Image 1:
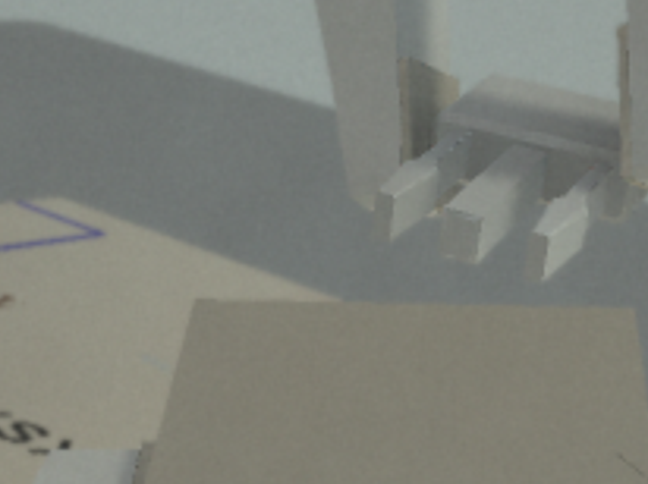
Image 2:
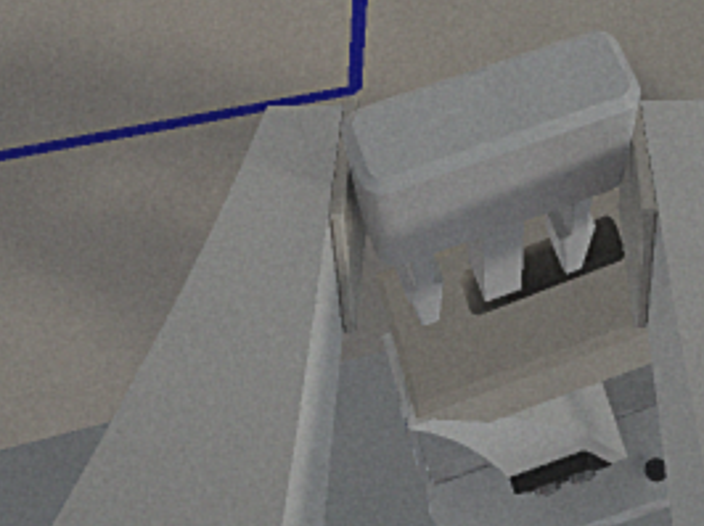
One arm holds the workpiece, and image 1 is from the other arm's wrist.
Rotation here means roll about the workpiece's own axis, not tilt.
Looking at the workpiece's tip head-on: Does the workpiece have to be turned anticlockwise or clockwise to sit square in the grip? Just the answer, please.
Anticlockwise
